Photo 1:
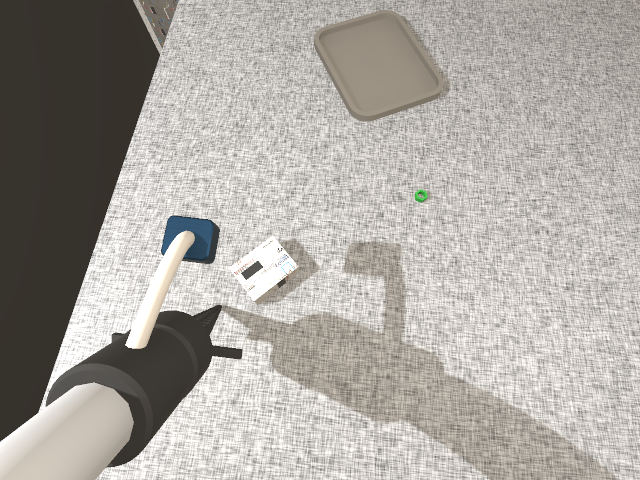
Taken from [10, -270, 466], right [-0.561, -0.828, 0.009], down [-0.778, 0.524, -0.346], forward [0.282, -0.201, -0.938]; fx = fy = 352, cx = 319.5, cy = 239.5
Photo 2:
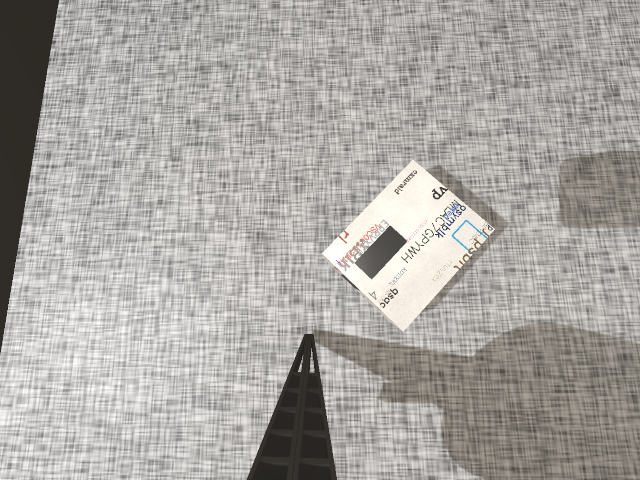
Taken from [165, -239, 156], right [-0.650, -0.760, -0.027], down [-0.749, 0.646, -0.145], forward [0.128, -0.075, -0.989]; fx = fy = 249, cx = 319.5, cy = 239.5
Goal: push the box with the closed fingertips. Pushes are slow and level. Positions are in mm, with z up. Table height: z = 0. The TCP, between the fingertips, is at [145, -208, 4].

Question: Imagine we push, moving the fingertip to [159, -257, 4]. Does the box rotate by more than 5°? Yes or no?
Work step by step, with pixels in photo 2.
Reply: The push goes from [309, 337] to [356, 264].
In photo 2, it goes mostly up.
The center of mass is at [400, 244]. Projected to the push's height, it's at [395, 246].
The push's line passes left of the center of mass.
Pushing up, left of the center of mass, turns it clockwise.
Answer: Yes
